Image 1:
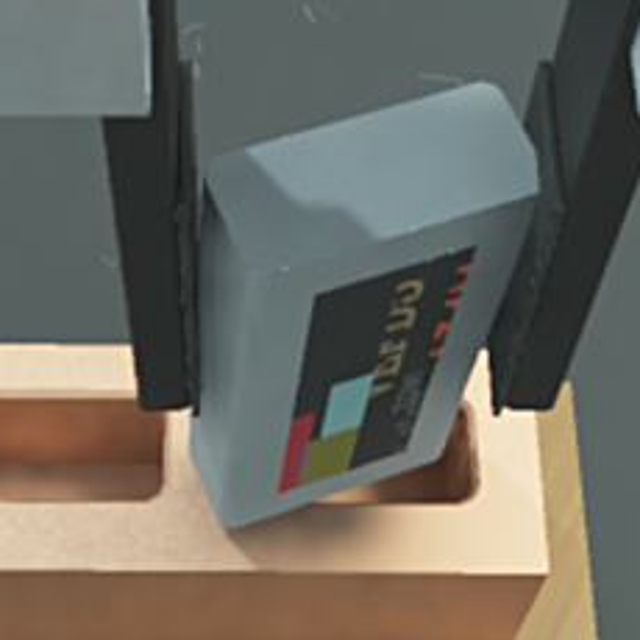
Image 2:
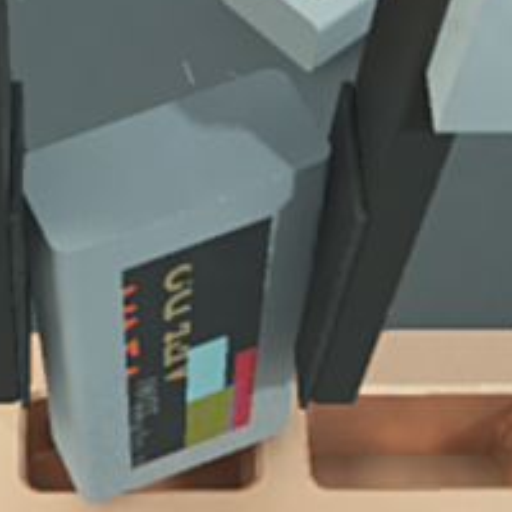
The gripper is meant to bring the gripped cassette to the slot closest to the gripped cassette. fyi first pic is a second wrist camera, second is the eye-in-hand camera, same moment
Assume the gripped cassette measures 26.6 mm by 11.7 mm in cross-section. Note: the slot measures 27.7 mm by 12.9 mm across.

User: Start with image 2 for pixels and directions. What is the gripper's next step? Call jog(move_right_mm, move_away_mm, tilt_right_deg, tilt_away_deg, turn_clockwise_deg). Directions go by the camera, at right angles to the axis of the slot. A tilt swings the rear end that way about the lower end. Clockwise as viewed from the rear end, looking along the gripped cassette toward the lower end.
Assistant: jog(-3.5, -1.2, 3, -1, 22)

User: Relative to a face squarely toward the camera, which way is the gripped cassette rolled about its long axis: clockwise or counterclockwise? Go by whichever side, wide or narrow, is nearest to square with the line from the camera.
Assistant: counterclockwise

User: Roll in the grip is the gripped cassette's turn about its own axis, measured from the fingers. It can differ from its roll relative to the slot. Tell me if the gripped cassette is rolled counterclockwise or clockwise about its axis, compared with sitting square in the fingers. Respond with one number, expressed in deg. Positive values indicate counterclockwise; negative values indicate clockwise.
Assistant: 22

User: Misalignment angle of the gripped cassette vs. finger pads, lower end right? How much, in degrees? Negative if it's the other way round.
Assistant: 4
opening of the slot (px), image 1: (346, 447)
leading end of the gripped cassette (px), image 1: (315, 448)
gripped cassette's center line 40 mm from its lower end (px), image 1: (365, 227)
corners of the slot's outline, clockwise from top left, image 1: (221, 395), (468, 398), (475, 500), (221, 498)
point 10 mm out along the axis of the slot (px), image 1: (354, 400)
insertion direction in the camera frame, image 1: [-0.02, 0.40, 0.92]
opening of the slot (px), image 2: (139, 439)
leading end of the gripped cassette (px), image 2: (169, 428)
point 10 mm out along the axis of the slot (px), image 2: (142, 396)
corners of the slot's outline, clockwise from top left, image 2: (25, 394), (252, 392), (258, 486), (23, 488)
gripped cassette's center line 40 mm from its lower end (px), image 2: (171, 209)
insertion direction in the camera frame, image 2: [0.02, 0.40, 0.92]
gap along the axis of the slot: 1.2 mm
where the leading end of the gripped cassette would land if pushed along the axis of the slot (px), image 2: (169, 433)
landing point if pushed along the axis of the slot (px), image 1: (314, 453)
